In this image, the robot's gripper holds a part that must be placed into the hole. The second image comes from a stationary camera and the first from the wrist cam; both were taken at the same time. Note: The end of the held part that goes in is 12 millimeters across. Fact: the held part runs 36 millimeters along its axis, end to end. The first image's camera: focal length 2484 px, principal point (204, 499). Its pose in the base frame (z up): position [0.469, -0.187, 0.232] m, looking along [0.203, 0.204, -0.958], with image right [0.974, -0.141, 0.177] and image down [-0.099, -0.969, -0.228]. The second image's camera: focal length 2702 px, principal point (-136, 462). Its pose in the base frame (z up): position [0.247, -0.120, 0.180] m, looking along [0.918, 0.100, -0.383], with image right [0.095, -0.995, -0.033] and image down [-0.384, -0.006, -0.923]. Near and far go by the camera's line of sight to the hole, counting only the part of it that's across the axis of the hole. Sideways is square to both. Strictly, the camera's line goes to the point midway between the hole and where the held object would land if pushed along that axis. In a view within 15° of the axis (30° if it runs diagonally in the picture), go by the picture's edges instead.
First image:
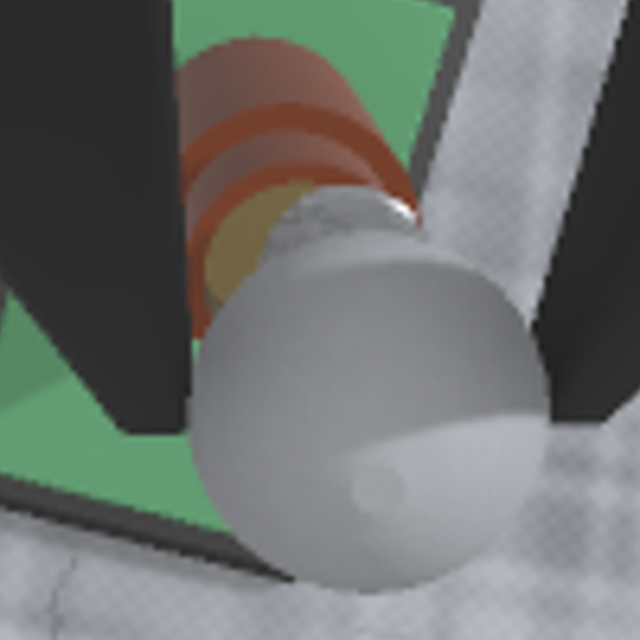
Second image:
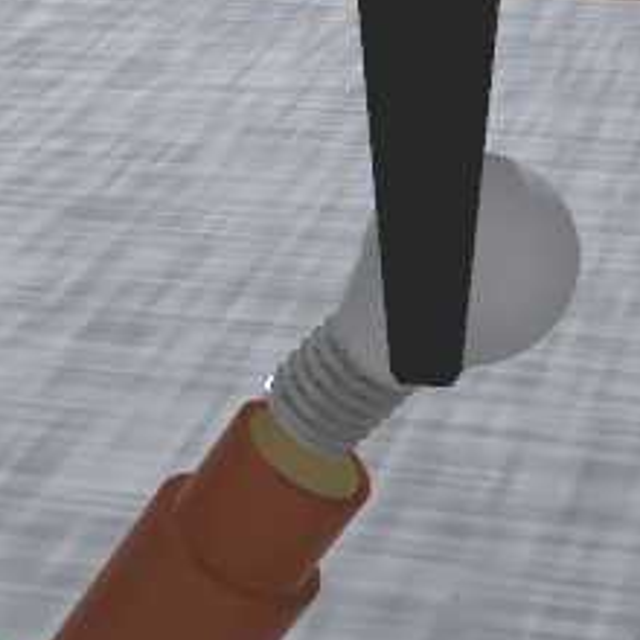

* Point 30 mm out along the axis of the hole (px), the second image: (466, 236)
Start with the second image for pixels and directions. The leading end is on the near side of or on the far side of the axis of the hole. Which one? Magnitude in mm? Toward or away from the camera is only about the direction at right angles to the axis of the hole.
Far side, 2.6 mm
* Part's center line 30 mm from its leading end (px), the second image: (501, 228)
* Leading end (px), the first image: (345, 263)
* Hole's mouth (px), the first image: (299, 278)
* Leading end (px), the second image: (305, 417)
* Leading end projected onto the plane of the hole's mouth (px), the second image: (294, 431)
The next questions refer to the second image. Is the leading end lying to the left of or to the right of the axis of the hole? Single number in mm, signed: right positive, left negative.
-2.1
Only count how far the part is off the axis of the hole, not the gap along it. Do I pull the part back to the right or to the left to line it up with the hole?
right
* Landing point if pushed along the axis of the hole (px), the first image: (342, 257)
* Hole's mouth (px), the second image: (304, 452)
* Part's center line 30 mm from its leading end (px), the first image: (372, 445)
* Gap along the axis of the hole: 2.1 mm
